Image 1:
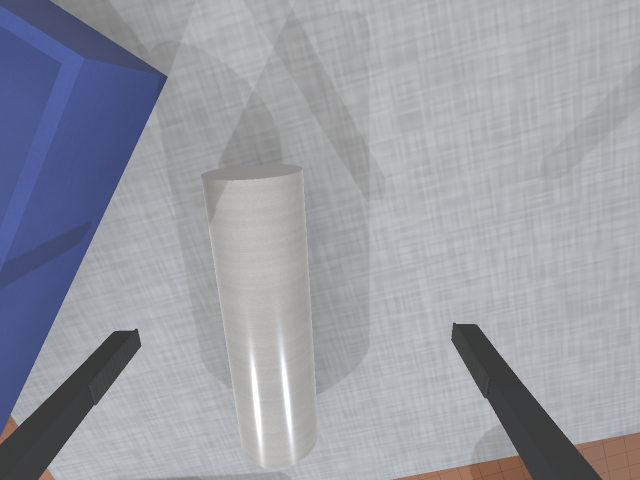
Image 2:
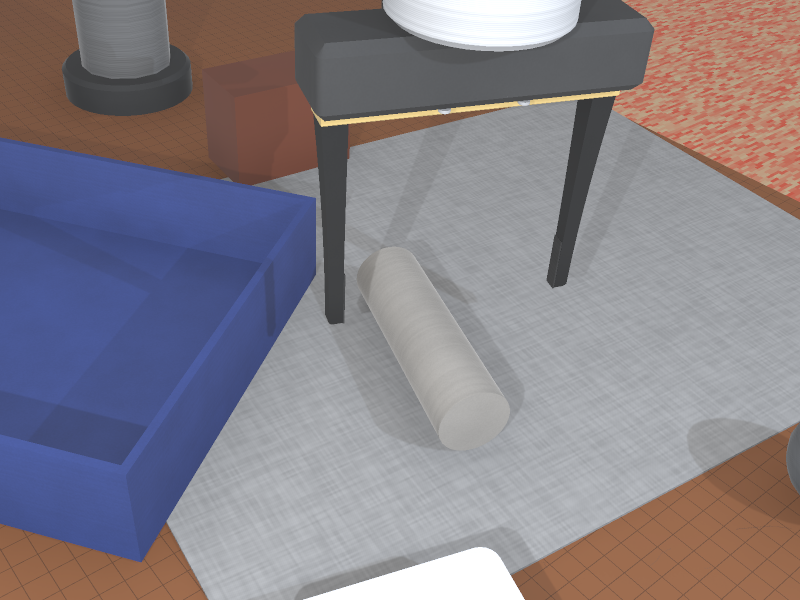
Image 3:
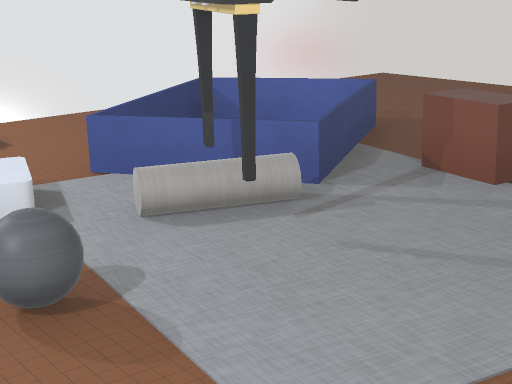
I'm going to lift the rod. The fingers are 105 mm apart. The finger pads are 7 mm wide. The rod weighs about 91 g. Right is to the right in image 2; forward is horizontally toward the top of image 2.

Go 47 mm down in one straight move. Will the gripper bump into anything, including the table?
Yes.
